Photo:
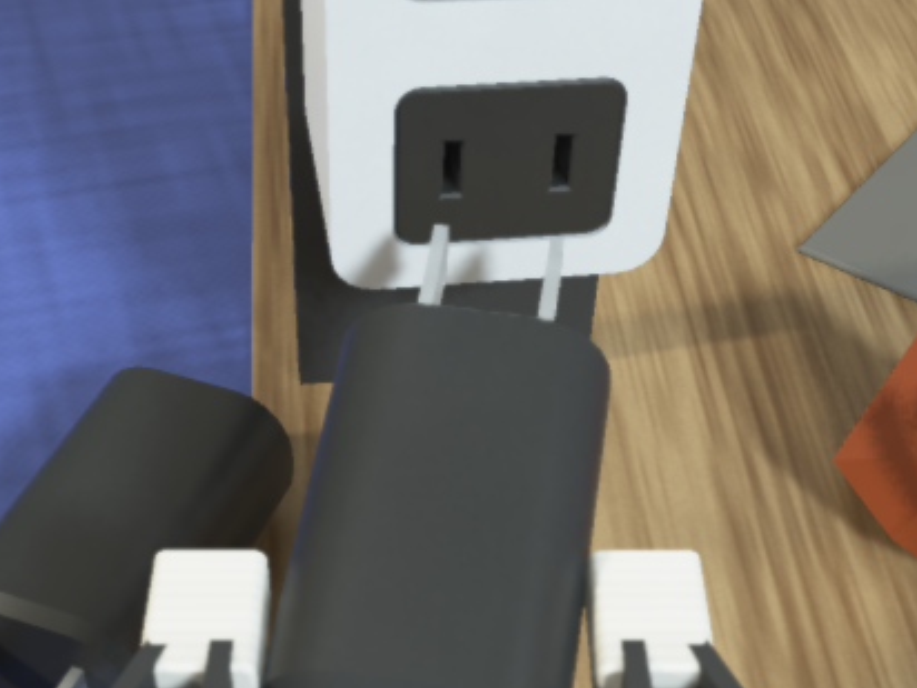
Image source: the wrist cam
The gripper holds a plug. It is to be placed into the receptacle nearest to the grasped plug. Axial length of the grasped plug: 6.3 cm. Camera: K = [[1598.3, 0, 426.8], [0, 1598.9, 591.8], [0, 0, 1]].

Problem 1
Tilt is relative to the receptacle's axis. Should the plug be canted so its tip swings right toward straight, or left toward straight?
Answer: Left
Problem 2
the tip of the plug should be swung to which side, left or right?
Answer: left
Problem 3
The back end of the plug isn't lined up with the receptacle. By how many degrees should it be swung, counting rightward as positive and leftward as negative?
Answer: +19.2°
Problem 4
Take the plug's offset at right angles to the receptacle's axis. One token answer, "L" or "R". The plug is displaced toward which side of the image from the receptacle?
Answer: L
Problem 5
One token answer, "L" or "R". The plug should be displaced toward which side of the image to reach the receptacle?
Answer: R
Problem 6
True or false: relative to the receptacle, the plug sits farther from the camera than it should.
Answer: True
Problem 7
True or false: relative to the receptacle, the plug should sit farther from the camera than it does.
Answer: False
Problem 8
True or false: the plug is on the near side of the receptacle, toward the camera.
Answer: False
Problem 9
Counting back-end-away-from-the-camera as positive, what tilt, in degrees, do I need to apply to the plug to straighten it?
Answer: -4.3 degrees
